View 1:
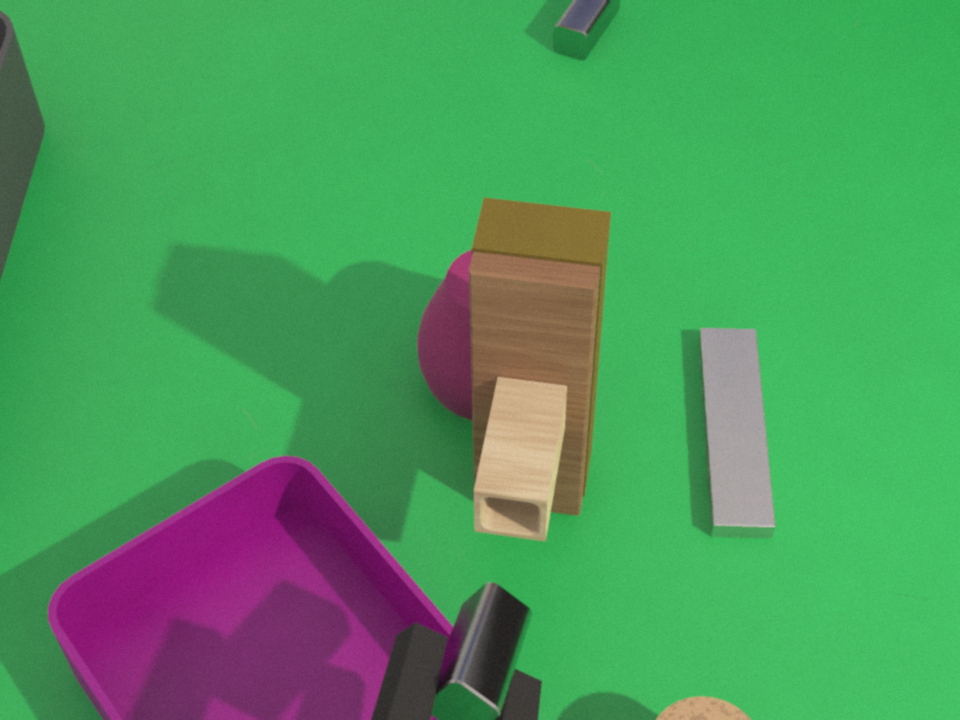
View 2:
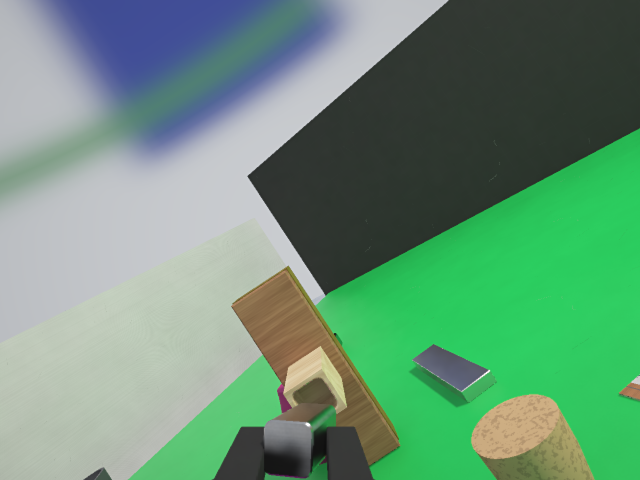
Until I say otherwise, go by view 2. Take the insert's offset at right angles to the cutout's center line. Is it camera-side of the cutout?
Yes.
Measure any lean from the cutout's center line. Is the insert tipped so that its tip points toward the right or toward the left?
Its tip points toward the right.
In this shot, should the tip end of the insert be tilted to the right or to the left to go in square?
It should be tilted to the left.
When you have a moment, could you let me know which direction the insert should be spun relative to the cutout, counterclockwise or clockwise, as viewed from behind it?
Counterclockwise
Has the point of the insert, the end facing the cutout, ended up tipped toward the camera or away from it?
Away from it
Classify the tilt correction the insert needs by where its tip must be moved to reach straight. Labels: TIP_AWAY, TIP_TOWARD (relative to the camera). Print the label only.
TIP_TOWARD
